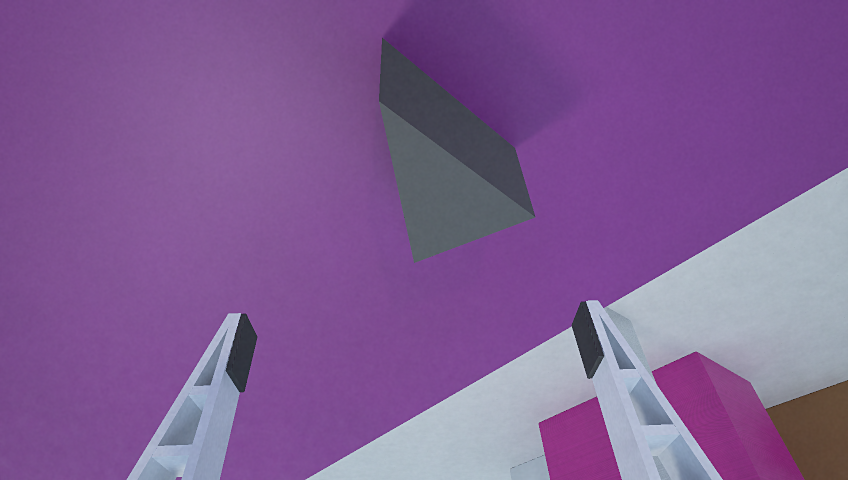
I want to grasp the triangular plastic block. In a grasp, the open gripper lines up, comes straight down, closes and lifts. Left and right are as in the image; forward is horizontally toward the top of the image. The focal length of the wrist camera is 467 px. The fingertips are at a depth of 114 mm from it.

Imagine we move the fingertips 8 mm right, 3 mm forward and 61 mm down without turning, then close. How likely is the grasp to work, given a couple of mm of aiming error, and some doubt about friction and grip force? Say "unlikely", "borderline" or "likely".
borderline

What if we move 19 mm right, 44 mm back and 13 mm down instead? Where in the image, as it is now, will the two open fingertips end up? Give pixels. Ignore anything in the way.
[353, 364] and [590, 355]

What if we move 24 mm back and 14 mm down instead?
[283, 328] and [544, 319]

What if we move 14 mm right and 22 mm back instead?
[322, 366] and [605, 356]

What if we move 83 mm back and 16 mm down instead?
[316, 408] and [516, 400]

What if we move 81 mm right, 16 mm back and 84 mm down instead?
[514, 161] and [711, 155]

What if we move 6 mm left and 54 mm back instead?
[278, 418] and [518, 408]

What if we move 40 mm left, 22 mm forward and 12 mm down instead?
[56, 230] and [409, 219]

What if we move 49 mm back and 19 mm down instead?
[301, 358] and [528, 350]
